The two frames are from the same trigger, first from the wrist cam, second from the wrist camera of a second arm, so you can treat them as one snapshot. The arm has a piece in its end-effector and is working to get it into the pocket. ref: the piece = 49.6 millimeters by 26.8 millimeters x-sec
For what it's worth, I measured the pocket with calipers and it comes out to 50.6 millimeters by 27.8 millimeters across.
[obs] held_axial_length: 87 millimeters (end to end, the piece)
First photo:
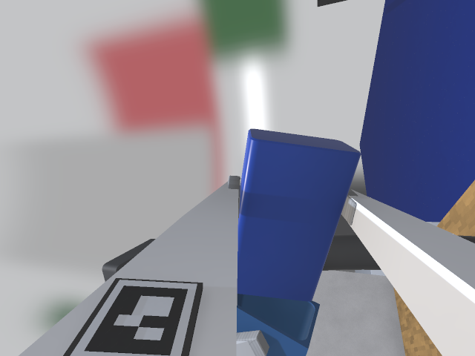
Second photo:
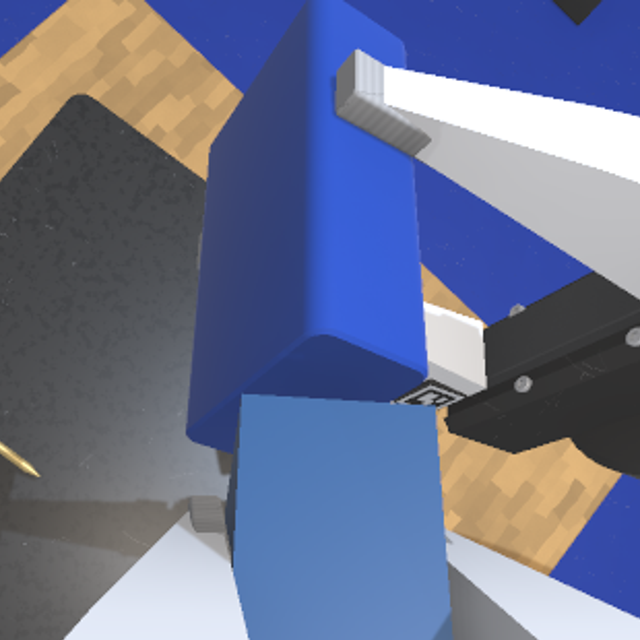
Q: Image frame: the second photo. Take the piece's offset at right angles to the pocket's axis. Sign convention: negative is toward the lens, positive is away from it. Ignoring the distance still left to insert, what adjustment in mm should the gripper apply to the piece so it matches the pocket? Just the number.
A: 5
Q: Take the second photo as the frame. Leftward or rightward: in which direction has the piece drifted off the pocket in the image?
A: Leftward
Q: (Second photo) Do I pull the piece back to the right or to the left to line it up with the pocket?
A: right
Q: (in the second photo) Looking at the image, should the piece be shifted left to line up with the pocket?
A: No
